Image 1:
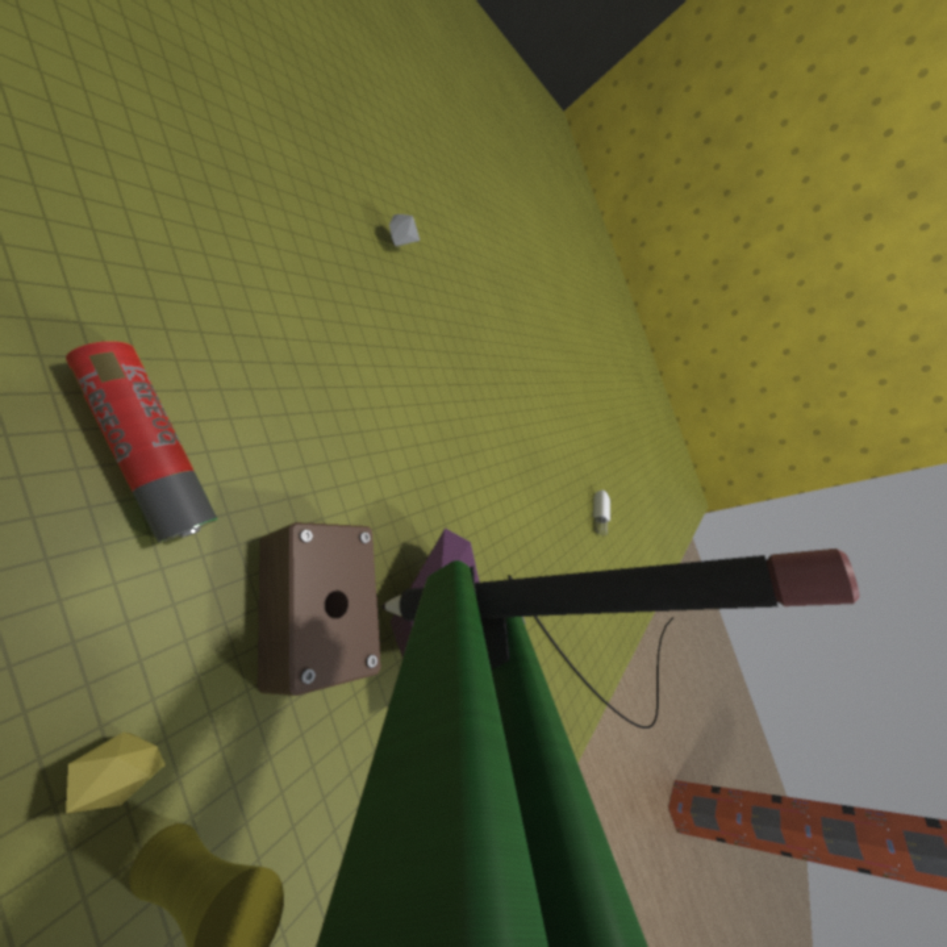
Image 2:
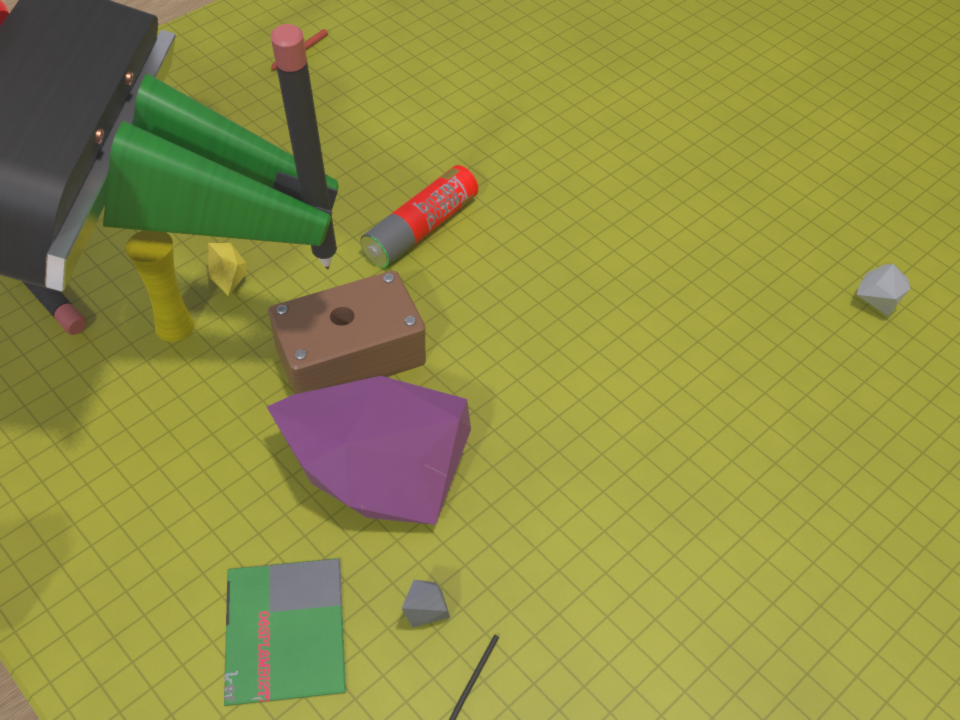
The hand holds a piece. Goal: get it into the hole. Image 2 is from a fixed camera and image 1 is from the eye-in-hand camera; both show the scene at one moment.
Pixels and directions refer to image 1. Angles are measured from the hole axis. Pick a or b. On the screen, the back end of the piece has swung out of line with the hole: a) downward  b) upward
a
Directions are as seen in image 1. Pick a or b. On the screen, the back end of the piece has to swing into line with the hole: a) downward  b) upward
b
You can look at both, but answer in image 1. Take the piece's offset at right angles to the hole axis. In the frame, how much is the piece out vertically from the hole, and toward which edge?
3.2 mm, toward the bottom edge
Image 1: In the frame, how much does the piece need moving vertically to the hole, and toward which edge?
3.2 mm, toward the top edge
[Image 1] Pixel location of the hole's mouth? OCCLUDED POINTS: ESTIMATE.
(336, 604)
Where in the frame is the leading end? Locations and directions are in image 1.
(381, 606)
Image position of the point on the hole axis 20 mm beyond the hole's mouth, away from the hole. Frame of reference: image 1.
(368, 598)
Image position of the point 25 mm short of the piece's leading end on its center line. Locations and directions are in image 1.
(440, 602)
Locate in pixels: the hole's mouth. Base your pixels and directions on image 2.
(342, 316)
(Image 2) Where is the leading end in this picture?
(327, 268)
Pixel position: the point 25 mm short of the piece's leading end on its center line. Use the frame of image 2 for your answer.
(320, 229)
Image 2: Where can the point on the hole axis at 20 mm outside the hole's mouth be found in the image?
(338, 284)
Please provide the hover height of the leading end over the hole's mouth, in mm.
29.4 mm
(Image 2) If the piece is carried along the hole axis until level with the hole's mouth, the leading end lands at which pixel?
(333, 315)
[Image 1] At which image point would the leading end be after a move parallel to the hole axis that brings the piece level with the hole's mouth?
(333, 613)
